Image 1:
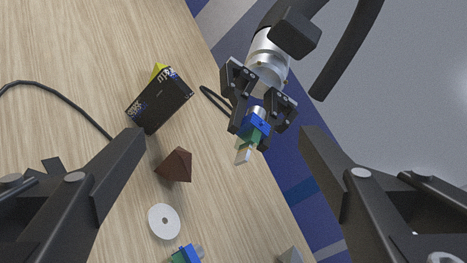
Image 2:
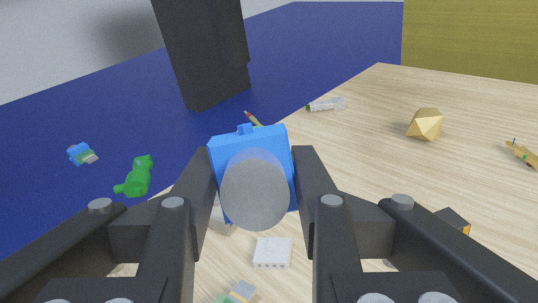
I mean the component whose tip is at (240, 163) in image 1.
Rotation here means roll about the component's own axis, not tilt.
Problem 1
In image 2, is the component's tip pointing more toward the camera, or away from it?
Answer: Away
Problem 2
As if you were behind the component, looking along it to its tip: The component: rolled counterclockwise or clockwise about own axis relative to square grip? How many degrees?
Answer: Counterclockwise, 10°
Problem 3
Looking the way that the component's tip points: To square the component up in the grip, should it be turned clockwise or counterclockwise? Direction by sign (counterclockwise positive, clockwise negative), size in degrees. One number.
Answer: -10
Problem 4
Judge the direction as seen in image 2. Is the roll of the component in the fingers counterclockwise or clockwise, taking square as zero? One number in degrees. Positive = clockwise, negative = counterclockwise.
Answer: -10
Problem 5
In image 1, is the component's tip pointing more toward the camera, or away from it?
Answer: Toward
